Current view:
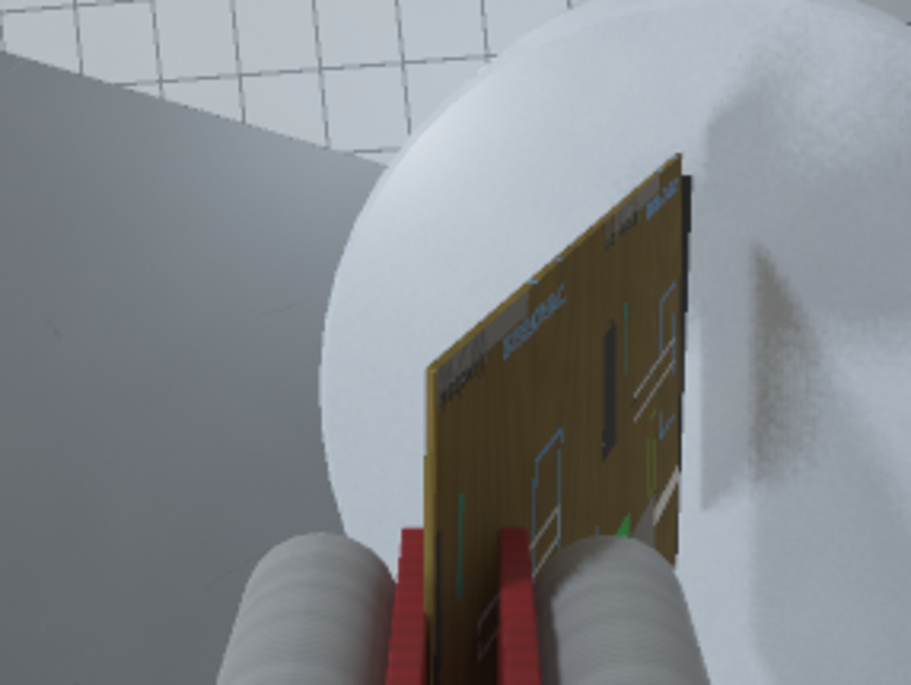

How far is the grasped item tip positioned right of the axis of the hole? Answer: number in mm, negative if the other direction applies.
0.3

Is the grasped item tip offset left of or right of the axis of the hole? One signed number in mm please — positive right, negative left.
0.3

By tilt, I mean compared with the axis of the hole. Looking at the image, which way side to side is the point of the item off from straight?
Right

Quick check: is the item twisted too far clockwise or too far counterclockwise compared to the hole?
counterclockwise

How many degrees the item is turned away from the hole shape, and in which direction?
1.5° counterclockwise

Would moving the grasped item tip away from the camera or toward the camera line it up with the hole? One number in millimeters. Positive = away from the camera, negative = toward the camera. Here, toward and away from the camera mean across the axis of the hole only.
6.5

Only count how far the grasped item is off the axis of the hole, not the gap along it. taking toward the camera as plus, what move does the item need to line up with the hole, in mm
-6.5 mm
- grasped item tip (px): [676, 356]
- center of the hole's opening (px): [673, 372]
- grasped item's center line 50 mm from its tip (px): [568, 522]
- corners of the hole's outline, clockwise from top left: [669, 173], [692, 175], [677, 570], [654, 567]
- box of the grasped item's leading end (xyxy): [670, 163, 682, 549]
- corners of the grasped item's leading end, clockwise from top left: [675, 163], [682, 164], [677, 549], [670, 547]
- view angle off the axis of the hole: 20.2°
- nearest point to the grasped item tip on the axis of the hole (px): [671, 404]
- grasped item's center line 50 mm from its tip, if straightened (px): [664, 539]
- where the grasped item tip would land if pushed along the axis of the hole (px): [678, 327]
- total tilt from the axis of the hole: 10.8°
